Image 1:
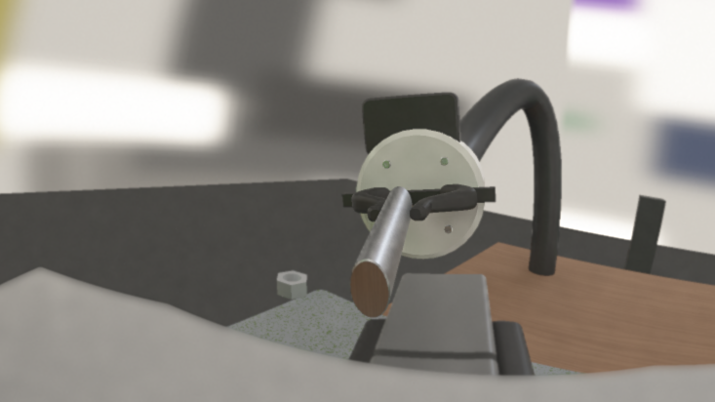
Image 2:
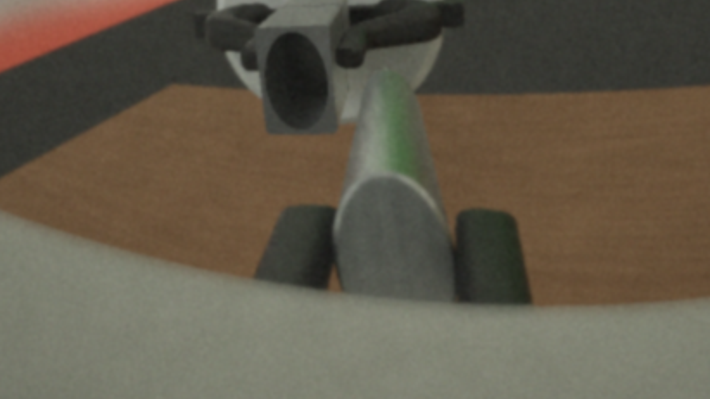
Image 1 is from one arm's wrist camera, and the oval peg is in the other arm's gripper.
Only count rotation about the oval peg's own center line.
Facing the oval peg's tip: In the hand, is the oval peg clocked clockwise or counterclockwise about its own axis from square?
Clockwise
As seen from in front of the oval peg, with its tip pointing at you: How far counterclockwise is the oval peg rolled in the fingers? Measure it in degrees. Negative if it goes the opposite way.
-9
